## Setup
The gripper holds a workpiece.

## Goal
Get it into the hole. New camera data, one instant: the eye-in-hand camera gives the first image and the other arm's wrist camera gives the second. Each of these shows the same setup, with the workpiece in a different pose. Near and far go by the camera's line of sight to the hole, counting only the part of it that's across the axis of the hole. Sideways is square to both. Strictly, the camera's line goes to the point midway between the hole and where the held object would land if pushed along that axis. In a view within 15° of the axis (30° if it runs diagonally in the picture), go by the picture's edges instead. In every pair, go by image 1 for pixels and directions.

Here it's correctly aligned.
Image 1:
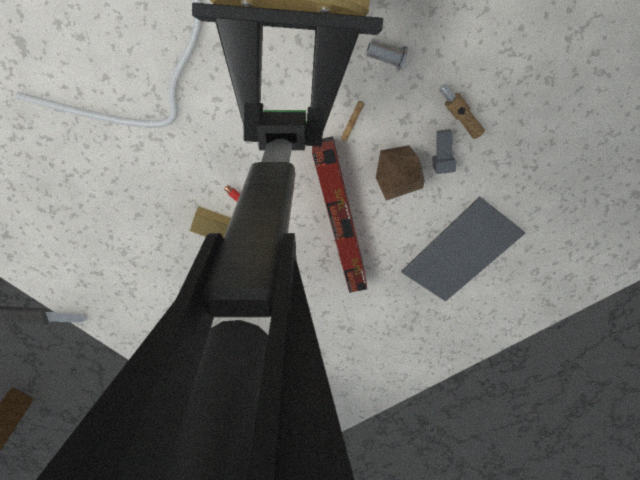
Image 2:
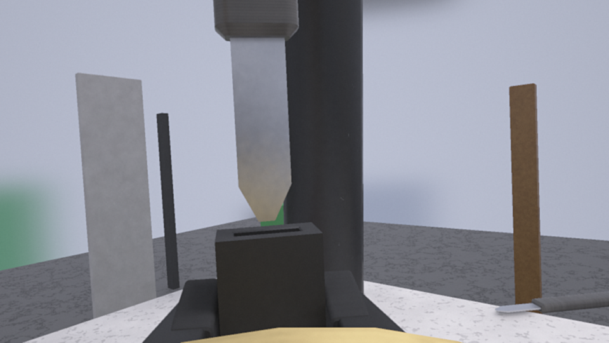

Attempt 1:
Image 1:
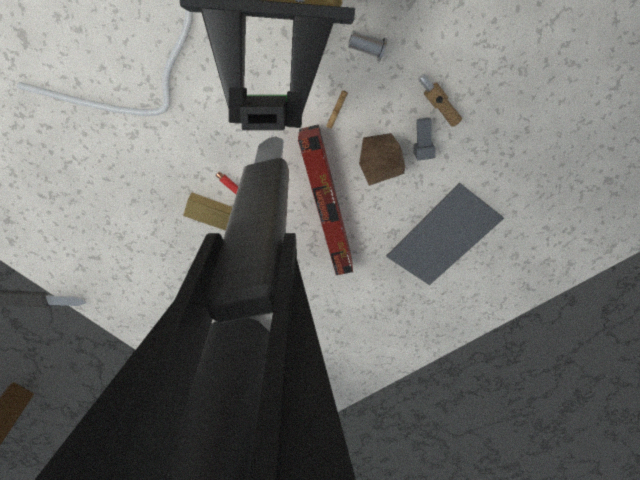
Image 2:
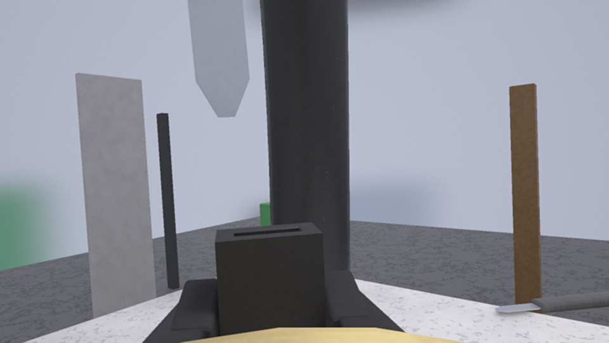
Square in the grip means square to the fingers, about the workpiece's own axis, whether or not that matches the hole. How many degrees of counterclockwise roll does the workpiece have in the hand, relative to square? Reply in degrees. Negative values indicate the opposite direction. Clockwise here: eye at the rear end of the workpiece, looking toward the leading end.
13
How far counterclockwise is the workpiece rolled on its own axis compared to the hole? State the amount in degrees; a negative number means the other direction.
13
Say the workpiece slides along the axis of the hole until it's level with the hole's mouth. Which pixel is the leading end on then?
(276, 122)
